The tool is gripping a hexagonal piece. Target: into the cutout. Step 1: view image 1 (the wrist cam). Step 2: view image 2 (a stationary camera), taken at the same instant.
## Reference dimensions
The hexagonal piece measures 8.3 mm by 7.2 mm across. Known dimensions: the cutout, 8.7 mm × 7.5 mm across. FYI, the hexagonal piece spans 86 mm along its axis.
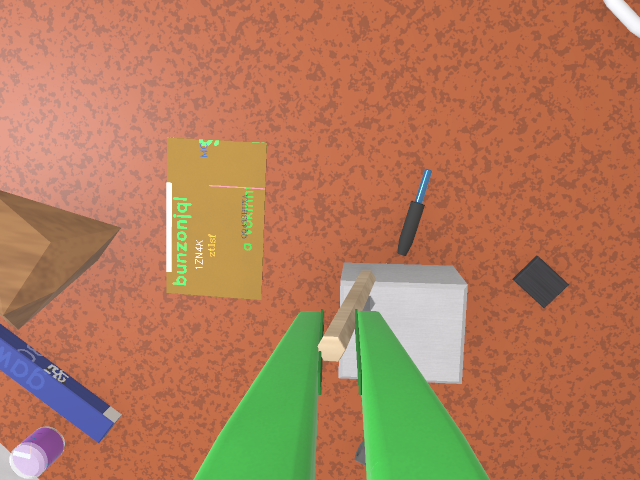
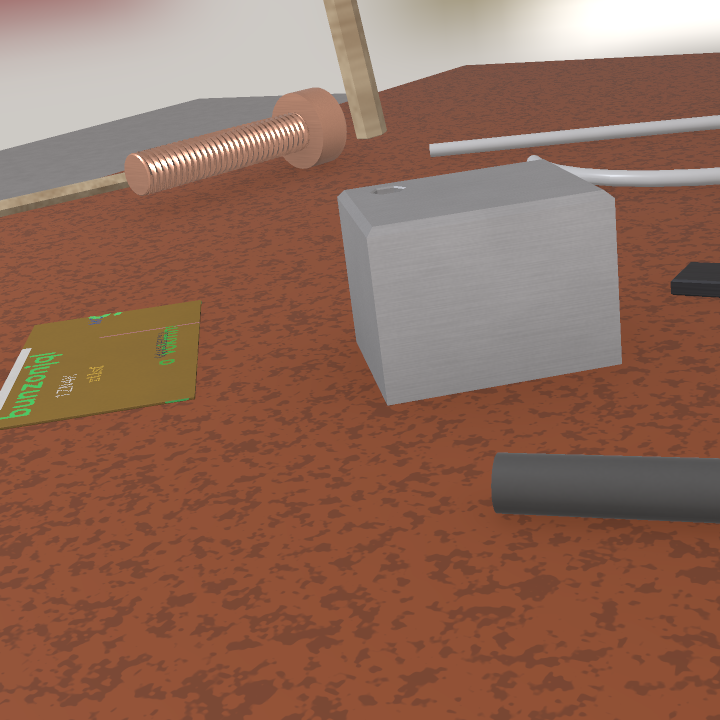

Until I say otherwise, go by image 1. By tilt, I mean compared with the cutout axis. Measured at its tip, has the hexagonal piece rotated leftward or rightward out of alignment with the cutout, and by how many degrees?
Rightward, 7°
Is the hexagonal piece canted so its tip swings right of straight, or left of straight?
Right
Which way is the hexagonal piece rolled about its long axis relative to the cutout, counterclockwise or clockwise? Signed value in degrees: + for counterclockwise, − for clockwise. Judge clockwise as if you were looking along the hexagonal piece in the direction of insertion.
+2
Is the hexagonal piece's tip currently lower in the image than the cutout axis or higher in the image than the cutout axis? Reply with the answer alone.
Higher
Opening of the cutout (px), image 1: [365, 303]
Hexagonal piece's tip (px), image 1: [366, 278]
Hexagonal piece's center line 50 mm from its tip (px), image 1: [349, 311]
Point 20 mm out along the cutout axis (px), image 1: [365, 317]
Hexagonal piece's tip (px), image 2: [372, 135]
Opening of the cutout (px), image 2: [387, 190]
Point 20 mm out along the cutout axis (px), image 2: [378, 111]
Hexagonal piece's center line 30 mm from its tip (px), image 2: [344, 20]
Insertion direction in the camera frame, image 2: [0.12, 0.93, 0.35]
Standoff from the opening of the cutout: 12.0 mm
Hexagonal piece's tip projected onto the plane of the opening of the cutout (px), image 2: [377, 179]
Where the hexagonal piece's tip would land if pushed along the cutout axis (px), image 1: [366, 272]
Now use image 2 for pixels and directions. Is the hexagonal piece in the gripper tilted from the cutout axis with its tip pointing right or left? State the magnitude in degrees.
Right, 7°
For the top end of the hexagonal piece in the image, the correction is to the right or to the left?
right
